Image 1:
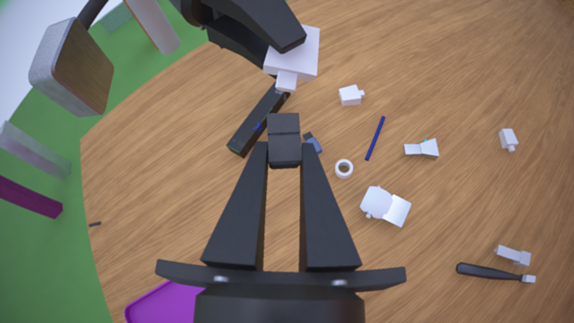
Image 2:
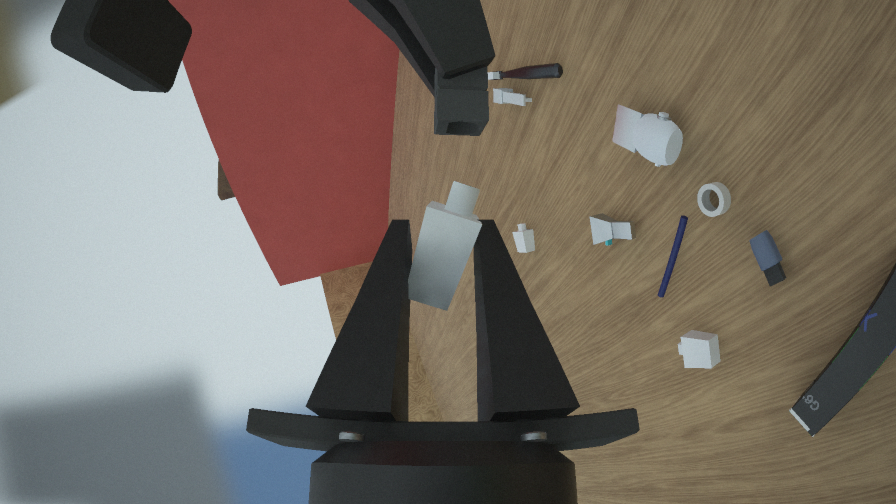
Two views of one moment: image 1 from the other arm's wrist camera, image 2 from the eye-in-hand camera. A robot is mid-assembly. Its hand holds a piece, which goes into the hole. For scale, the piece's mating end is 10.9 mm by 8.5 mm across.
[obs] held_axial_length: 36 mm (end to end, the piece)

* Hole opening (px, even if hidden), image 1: (282, 118)
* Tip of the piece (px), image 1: (285, 89)
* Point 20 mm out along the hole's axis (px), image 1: (280, 83)
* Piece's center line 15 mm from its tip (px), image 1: (290, 62)
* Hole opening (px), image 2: (460, 128)
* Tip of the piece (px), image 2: (463, 183)
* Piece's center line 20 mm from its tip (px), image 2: (443, 245)
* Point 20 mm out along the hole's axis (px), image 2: (460, 193)
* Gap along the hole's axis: 17 mm
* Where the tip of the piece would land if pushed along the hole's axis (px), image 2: (463, 131)
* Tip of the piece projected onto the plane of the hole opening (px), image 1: (287, 119)

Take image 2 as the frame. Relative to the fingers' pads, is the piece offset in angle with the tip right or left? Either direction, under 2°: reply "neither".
Right

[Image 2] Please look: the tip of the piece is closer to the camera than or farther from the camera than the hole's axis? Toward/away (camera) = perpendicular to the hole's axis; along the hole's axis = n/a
Farther

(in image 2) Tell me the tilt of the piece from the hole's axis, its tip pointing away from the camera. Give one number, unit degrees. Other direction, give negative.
-11

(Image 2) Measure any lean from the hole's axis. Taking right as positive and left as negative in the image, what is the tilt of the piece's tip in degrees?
18°

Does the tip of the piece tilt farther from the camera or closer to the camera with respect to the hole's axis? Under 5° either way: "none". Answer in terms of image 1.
Farther
